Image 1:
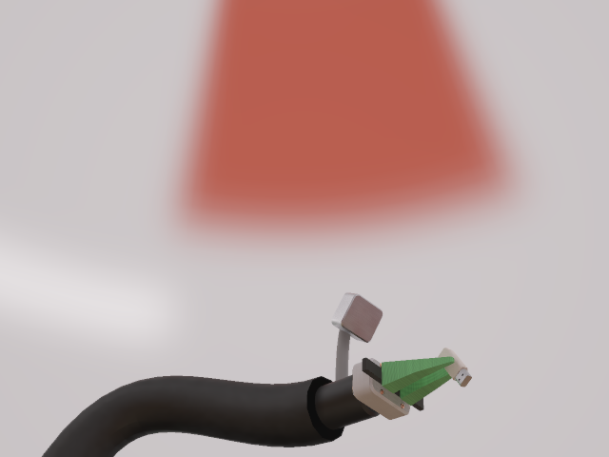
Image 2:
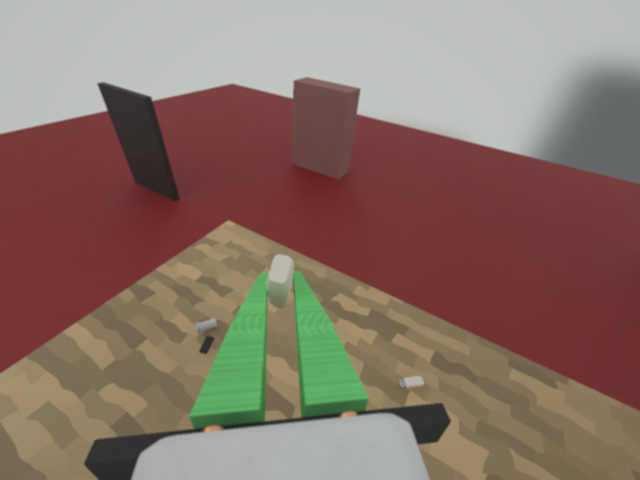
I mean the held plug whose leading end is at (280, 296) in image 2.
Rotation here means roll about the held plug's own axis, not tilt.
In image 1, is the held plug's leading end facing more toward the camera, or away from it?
toward
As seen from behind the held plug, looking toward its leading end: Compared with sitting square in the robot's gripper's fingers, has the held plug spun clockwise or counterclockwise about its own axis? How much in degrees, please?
15.6° clockwise
